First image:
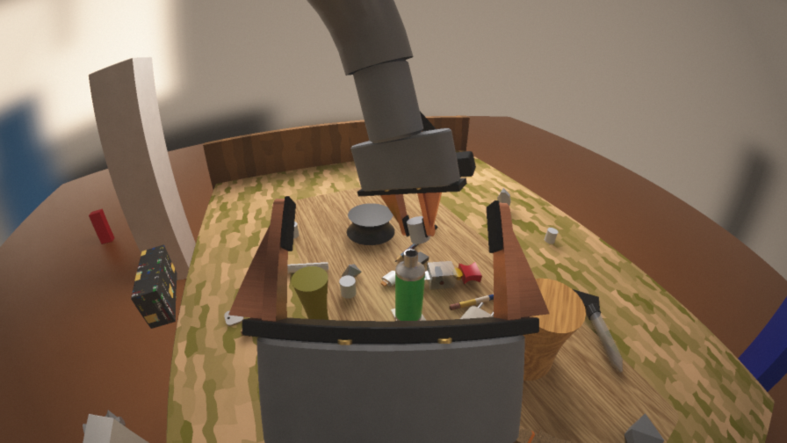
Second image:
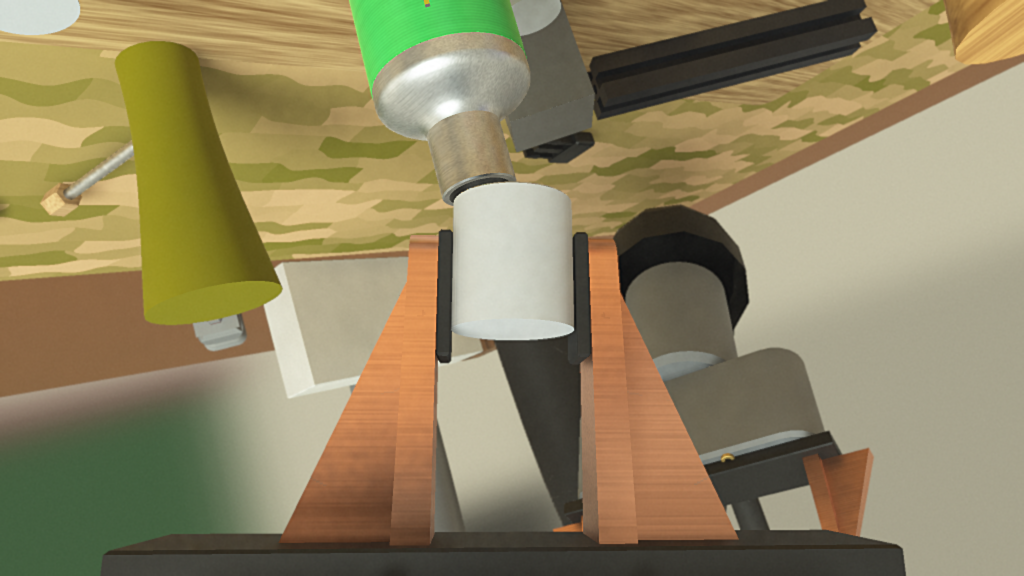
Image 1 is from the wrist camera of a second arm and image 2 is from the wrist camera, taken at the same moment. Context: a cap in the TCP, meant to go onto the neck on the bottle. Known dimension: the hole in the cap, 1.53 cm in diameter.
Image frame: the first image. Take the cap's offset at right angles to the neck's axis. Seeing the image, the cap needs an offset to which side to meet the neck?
The left

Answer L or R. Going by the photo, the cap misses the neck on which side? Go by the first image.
R

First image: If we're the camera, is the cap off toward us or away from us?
away from us

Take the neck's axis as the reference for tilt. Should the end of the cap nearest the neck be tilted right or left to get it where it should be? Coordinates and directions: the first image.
left

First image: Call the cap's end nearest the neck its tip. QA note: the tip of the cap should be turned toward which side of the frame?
Left

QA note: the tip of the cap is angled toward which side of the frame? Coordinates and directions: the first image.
Right

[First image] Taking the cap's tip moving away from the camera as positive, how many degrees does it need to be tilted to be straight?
6°
